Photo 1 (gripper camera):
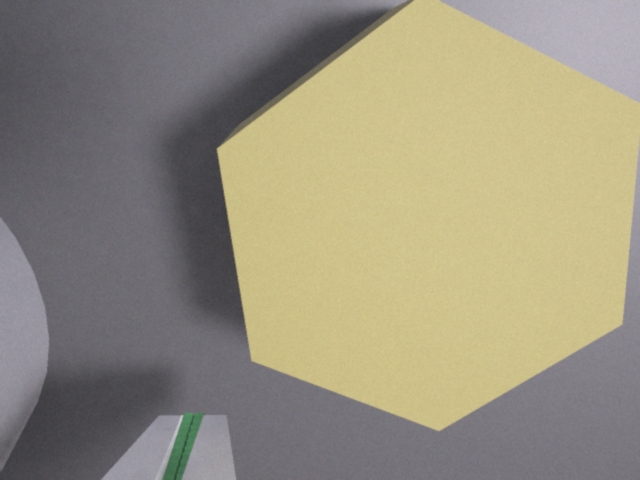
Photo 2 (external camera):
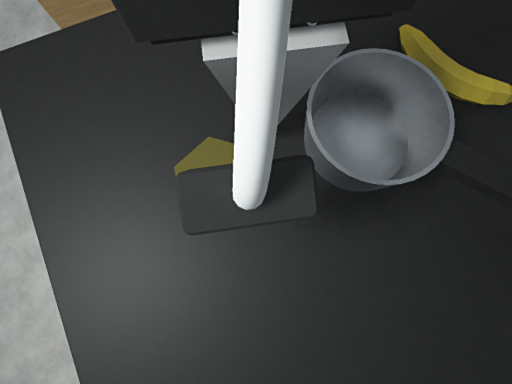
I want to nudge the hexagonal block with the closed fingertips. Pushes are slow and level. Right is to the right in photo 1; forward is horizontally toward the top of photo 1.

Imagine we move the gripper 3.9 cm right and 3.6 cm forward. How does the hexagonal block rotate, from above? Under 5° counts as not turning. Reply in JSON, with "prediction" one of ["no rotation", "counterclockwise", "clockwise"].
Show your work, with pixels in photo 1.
The push goes from (196, 429) to (403, 258).
In photo 1, it goes mostly right.
The center of mass is at (417, 217). Projected to the push's height, it's at (427, 233).
The push's line passes through the center of mass.
Pushing right, through the center of mass, slides it with almost no turn.
Answer: {"prediction": "no rotation"}
